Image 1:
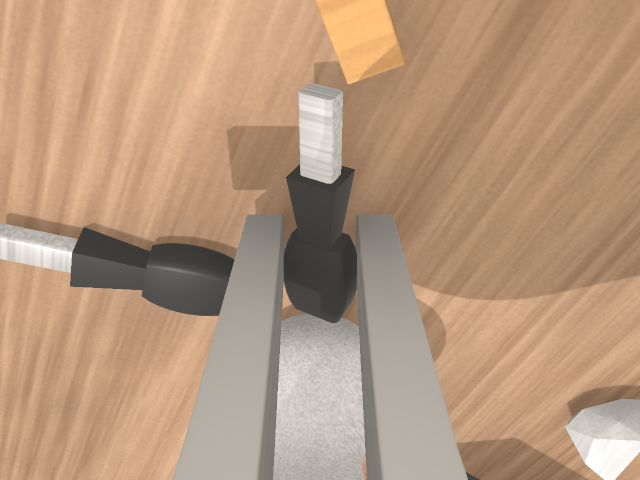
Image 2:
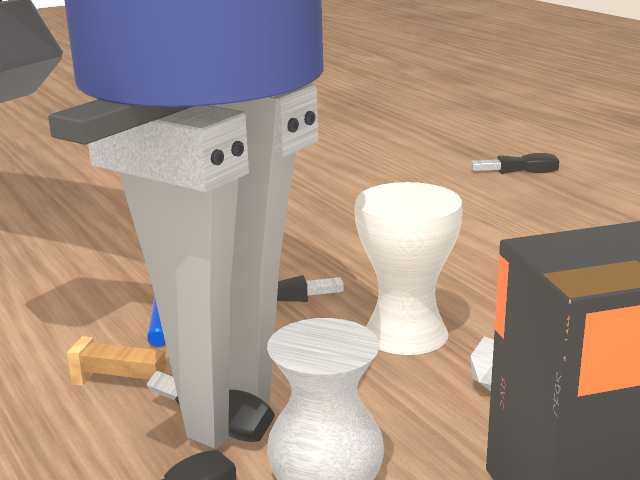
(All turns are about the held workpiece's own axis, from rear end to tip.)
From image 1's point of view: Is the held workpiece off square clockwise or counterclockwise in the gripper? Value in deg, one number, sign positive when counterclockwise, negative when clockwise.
-28.7

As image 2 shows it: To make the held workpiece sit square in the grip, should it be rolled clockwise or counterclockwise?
clockwise

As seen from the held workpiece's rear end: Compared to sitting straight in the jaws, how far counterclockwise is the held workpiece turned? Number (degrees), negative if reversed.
28.7

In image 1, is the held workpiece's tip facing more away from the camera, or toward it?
toward
